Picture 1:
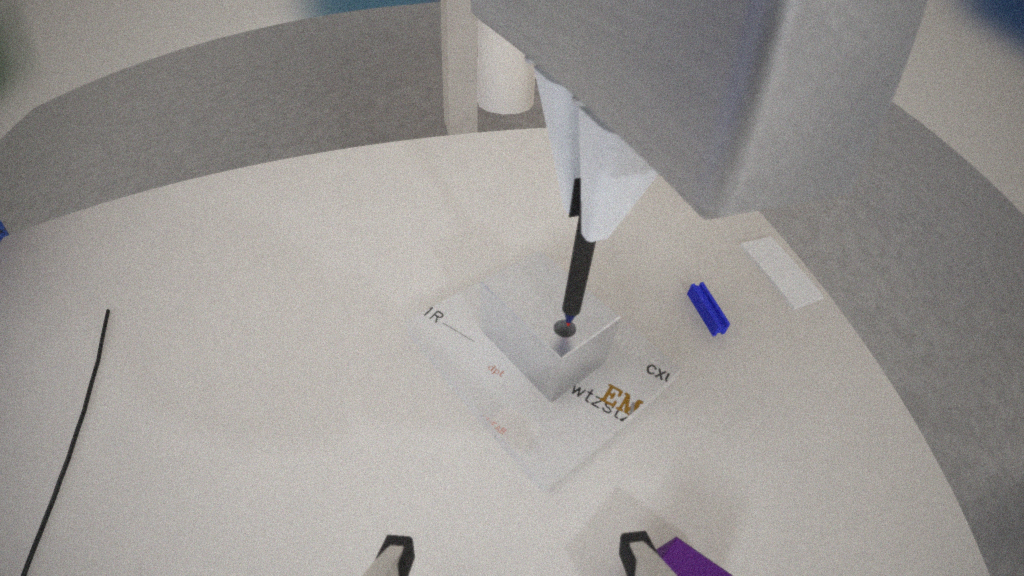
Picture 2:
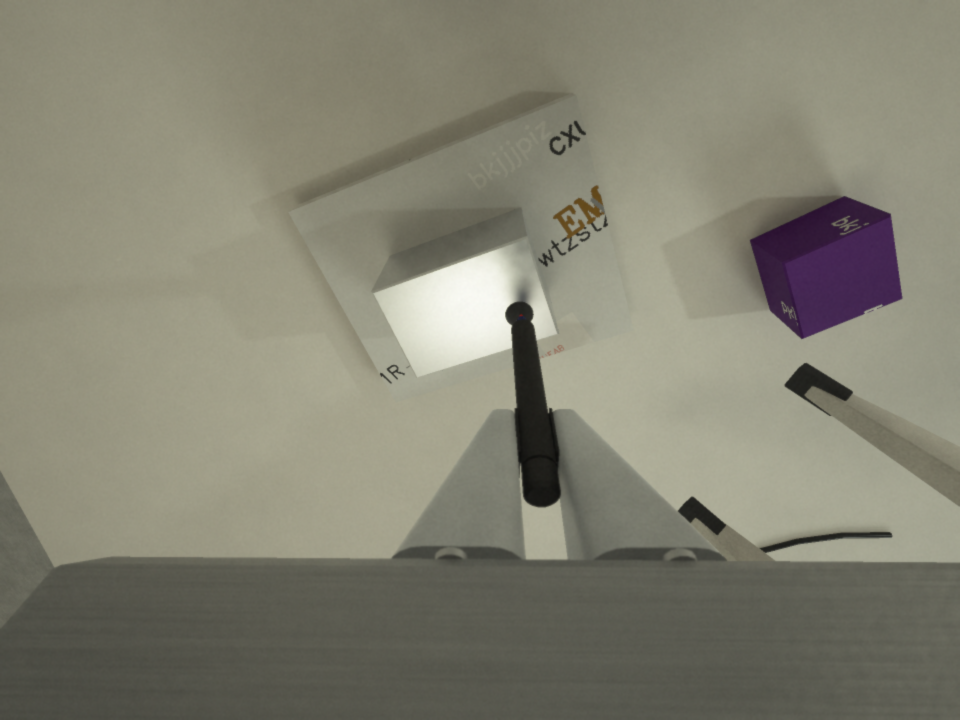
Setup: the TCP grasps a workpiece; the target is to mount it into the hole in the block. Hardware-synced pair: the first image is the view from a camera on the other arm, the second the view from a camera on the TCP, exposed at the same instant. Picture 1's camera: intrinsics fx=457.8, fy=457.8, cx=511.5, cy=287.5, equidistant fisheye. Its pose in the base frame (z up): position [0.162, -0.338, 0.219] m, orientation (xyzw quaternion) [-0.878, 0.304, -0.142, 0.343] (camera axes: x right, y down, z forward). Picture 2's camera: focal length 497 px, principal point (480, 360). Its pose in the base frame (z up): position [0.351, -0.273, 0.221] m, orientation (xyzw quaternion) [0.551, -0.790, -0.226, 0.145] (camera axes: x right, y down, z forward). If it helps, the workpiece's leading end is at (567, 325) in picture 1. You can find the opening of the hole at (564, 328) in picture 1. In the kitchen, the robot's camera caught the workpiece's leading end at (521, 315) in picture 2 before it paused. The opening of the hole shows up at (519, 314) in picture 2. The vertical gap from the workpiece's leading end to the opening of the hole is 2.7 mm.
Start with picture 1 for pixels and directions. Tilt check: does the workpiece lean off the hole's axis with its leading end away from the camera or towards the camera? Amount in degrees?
0 deg
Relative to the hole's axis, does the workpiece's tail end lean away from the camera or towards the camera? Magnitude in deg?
0 deg
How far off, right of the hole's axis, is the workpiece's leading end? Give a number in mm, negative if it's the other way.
1
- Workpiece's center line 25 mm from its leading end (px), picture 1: (575, 288)
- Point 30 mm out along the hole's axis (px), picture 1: (573, 284)
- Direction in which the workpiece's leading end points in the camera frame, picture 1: [-0.04, 0.69, 0.72]
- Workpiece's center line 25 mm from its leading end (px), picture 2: (525, 348)
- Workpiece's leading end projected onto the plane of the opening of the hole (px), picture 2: (520, 312)
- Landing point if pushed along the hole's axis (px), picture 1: (567, 328)
